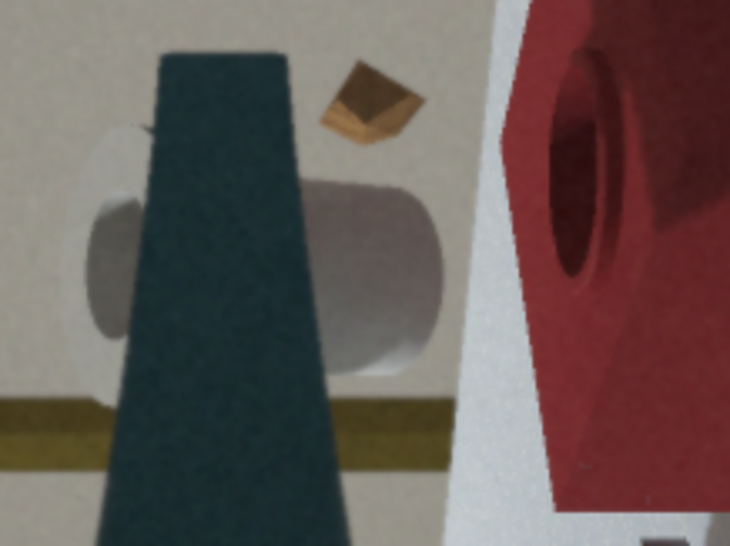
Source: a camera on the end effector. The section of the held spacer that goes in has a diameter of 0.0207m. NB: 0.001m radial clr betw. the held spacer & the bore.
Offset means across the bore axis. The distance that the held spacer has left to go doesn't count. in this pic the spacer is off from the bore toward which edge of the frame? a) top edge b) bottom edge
b

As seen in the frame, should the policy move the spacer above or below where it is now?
Above

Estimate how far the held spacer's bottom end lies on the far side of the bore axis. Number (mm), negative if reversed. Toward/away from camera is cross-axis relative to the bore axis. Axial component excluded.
3.9

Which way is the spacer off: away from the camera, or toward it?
away

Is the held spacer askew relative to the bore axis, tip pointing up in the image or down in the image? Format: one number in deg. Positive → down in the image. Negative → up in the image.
3.8

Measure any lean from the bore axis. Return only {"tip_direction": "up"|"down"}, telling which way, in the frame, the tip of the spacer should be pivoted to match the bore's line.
{"tip_direction": "up"}

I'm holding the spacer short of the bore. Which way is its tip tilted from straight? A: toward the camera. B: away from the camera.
B

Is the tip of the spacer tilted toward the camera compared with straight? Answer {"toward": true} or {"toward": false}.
{"toward": false}

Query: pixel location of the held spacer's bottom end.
[385, 280]

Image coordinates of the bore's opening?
[571, 171]

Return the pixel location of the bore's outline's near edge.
[597, 167]

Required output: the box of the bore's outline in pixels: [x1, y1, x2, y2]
[548, 66, 597, 277]

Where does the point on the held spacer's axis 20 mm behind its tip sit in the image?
[226, 271]

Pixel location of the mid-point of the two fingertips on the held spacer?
[223, 185]

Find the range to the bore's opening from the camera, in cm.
16.6 cm

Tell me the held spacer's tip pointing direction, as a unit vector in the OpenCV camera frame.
[0.87, 0.06, 0.49]

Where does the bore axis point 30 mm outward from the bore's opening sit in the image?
[290, 171]

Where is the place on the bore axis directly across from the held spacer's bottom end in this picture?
[389, 171]

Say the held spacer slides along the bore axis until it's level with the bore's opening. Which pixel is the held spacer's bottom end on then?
[563, 280]

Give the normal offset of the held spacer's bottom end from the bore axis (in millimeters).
12.4
